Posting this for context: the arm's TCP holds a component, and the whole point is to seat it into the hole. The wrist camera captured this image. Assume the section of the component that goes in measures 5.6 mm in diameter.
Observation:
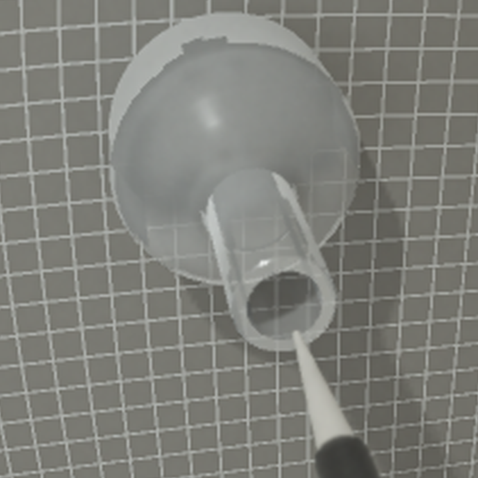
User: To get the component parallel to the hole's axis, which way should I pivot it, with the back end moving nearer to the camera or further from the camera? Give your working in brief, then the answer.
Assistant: If it were straight, the component would be seen about 32° from end-on
It's seen about 24° from end-on
Its back end leans 32 - 24 = 8° nearer to the camera, so its tip points further from the camera
So: further

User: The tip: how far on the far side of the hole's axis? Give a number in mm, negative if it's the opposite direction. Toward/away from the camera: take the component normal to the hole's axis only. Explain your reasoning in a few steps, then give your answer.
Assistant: Tip at [296, 333], hole at [284, 305]
Gap along the axis ≈ 11.7 mm
Pushed straight in, it lands at [284, 300]
Its miss has a component of 5.2 px nearer to the camera
Scale that way ≈ 5.03 px/mm
Offset = 5.2 / 5.03 = 1.0 mm
So: -1.0

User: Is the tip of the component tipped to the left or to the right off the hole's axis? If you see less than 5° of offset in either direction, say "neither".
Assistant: neither
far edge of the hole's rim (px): [295, 336]
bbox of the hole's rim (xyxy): [246, 271, 322, 339]
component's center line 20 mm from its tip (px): [315, 385]
